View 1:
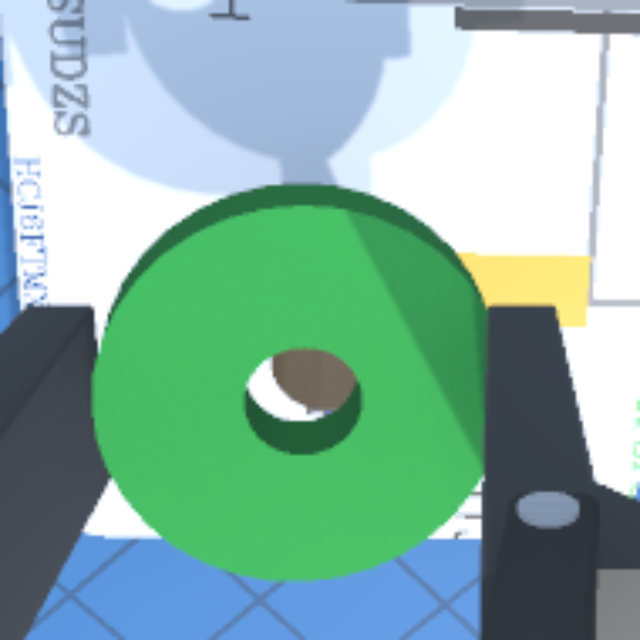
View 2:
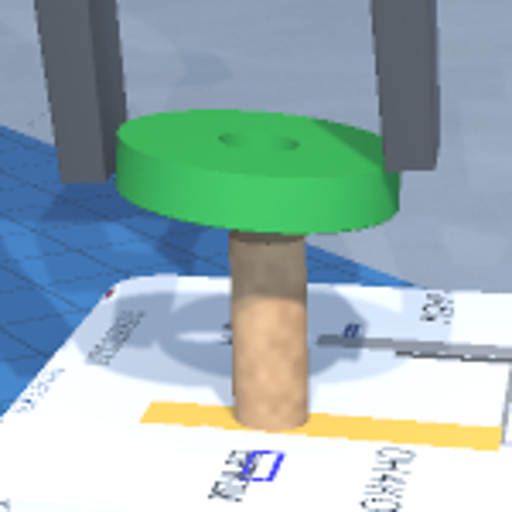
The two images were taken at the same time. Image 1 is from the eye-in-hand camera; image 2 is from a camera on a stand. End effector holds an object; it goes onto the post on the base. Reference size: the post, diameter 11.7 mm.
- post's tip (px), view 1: (322, 363)
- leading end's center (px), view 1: (301, 370)
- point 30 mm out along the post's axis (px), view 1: (306, 485)
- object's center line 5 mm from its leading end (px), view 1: (302, 388)
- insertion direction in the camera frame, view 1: [-0.07, -0.33, 0.94]
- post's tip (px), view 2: (267, 234)
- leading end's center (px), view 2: (255, 194)
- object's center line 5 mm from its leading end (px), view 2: (257, 163)
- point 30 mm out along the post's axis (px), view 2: (262, 43)
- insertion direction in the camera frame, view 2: [0.04, 0.99, 0.11]
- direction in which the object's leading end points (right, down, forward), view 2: [-0.04, 0.99, 0.14]
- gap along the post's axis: 5.8 mm
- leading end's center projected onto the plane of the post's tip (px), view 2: (256, 231)
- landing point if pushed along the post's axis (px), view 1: (304, 350)
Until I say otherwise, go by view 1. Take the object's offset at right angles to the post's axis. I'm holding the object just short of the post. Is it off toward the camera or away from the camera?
It's off toward the camera.
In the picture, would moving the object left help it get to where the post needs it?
No
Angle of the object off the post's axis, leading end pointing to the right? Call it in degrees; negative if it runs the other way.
-5
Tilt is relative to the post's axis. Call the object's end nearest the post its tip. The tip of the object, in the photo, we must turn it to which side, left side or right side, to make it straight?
right
